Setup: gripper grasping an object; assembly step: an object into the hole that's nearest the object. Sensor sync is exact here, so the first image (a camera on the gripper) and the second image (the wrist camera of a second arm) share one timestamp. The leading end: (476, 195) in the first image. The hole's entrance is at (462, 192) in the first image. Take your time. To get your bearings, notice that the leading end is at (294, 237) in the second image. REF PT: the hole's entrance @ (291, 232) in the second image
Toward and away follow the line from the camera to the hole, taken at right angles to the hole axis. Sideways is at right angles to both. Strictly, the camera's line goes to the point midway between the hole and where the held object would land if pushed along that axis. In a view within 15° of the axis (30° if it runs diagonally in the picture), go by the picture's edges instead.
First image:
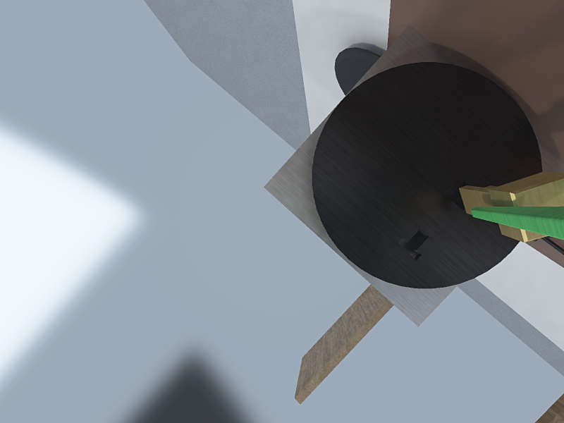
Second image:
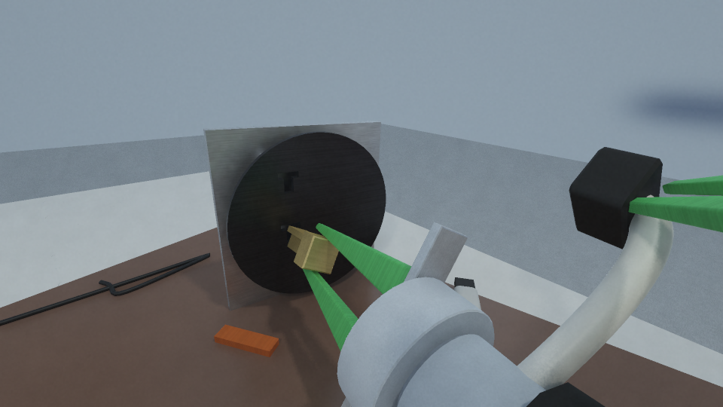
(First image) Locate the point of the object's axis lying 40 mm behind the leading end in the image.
(524, 204)

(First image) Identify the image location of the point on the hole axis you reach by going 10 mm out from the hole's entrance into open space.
(472, 191)

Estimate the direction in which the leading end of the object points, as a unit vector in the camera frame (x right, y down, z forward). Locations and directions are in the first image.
[0.15, -0.16, 0.98]

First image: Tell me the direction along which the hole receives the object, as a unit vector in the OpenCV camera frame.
[0.03, -0.02, 1.00]

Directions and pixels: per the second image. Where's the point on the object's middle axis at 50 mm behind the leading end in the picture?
(320, 254)

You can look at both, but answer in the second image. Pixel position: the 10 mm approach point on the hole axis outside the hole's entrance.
(295, 237)

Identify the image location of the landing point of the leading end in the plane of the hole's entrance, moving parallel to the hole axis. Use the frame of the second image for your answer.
(288, 231)

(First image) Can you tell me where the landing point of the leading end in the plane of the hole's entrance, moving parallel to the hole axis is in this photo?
(462, 196)

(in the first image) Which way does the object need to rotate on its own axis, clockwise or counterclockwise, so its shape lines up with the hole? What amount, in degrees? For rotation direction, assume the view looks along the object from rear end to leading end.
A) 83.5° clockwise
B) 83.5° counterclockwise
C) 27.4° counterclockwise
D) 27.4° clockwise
C

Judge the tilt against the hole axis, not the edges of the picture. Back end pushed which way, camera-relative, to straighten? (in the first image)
Away from the camera.

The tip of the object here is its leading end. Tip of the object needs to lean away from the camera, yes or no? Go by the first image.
No

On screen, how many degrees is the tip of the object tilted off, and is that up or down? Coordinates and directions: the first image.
7.6°, up

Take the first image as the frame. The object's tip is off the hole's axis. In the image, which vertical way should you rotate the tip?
Down

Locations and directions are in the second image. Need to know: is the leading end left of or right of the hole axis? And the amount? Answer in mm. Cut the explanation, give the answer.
left, 1 mm
